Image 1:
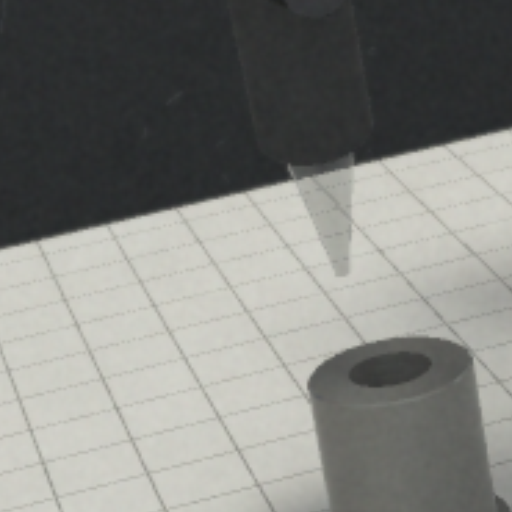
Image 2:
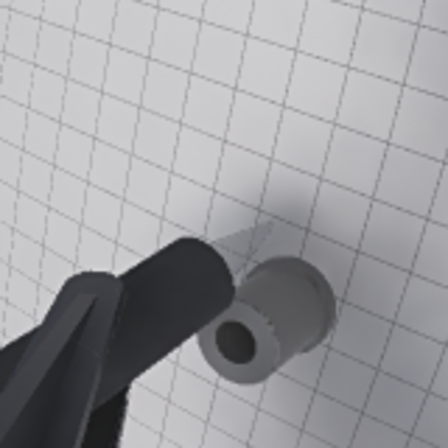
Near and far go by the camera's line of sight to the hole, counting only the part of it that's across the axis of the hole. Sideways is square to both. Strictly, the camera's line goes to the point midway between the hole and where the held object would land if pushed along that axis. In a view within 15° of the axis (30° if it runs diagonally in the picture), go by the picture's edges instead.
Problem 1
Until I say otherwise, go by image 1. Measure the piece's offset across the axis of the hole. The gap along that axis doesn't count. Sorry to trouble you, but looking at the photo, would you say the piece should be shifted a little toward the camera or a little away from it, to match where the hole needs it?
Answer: toward

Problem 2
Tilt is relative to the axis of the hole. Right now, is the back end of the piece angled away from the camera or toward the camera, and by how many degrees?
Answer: Toward the camera, 12 degrees

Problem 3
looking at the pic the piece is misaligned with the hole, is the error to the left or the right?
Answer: to the left

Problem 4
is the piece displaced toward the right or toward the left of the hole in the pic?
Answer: toward the left
